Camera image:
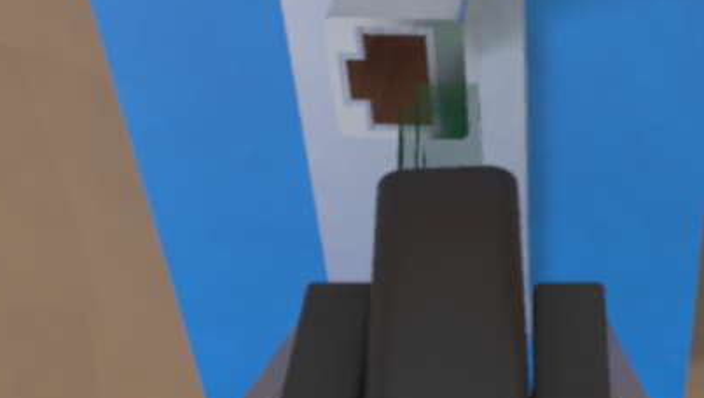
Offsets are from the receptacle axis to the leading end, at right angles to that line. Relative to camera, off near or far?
Far

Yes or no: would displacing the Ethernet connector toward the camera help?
Yes

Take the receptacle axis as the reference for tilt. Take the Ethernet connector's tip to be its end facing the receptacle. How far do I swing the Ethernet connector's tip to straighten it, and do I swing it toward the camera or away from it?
8°, away from the camera

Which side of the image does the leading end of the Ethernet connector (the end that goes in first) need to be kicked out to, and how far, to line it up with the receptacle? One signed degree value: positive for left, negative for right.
-8°

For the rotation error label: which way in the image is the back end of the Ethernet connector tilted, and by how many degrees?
Right, 8°

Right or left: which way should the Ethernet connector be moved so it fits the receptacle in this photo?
left
